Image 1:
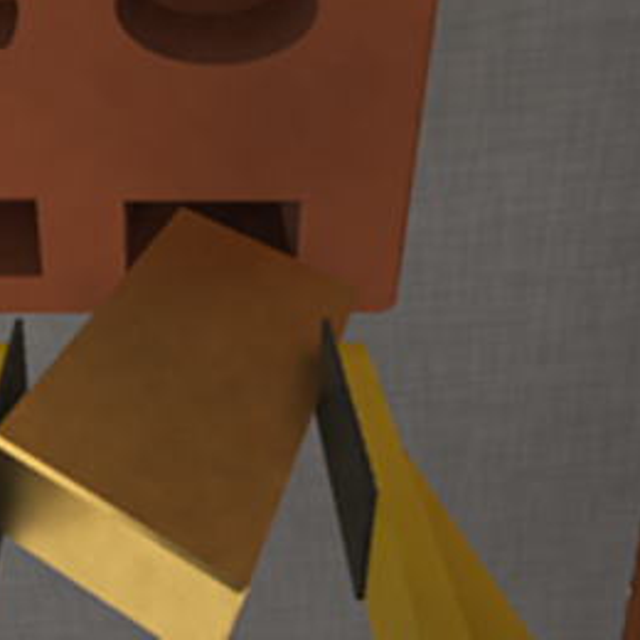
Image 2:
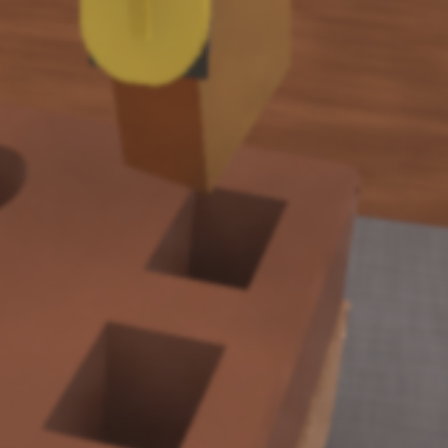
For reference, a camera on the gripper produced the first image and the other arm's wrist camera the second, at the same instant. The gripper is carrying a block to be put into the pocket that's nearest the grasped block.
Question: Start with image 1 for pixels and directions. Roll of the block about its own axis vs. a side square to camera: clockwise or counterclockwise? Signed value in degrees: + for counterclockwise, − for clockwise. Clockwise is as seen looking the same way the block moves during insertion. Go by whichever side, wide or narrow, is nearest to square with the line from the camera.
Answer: +9
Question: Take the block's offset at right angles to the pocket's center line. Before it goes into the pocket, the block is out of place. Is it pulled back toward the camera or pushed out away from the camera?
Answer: Pulled back
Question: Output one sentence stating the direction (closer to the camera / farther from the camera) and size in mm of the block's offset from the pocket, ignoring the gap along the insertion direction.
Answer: The block is 5.0 mm closer to the camera.
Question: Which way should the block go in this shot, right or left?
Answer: It should go left.
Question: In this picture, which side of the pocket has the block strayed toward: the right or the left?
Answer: It has strayed toward the right.
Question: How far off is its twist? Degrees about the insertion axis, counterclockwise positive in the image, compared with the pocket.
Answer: -12
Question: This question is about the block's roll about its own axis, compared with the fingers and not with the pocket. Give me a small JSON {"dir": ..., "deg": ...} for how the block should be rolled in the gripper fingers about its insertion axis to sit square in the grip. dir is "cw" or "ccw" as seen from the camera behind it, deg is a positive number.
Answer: {"dir": "ccw", "deg": 12}
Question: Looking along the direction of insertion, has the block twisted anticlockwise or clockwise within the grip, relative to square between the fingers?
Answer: clockwise
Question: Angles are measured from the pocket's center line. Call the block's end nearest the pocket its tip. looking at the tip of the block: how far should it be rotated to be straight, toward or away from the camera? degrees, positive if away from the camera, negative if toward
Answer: -5°
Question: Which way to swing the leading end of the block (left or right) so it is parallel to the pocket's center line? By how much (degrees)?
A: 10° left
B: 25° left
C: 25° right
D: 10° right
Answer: B
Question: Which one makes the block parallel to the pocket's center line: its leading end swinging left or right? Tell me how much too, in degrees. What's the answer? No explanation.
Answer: 25° left
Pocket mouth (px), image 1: (211, 238)
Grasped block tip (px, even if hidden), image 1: (257, 279)
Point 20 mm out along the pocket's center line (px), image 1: (215, 296)
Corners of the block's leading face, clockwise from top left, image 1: (185, 208), (356, 288), (330, 351), (169, 271)
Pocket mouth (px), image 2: (219, 233)
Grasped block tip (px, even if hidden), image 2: (210, 116)
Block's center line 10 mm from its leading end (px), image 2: (207, 82)
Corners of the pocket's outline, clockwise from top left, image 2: (195, 183), (288, 200), (247, 291), (142, 270)
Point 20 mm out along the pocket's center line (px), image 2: (228, 145)
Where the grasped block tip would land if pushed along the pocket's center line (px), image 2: (201, 210)
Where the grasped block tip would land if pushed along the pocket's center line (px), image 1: (247, 217)
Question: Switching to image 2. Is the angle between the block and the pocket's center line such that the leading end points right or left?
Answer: Right
